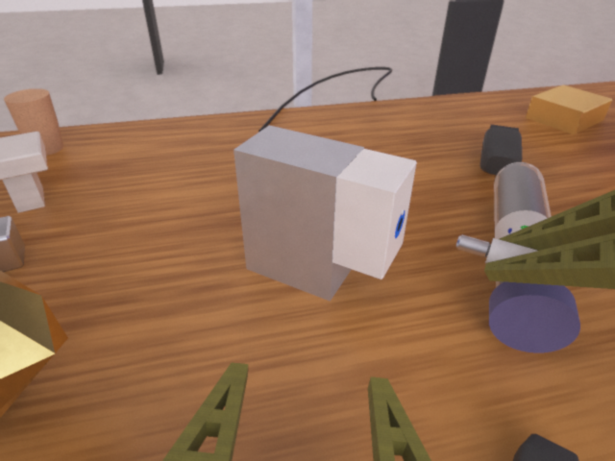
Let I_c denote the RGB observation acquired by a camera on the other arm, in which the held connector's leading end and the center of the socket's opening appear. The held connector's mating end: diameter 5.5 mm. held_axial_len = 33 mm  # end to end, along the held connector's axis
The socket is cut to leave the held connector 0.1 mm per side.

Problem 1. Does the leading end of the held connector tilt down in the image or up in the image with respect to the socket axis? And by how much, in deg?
0°
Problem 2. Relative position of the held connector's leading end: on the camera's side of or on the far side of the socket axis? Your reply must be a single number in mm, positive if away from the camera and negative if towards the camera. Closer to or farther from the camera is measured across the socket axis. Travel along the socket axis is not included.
0.1
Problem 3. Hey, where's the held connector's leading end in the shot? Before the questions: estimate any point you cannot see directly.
[457, 241]
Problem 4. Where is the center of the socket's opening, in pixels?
[399, 224]
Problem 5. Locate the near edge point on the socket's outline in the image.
[398, 224]
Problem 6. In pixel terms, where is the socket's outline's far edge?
[401, 224]
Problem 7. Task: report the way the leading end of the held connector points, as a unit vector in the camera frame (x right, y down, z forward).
[-0.88, -0.28, 0.38]
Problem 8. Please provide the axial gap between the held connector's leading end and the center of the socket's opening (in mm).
21.6 mm
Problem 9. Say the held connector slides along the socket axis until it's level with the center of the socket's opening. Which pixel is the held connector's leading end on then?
[399, 224]
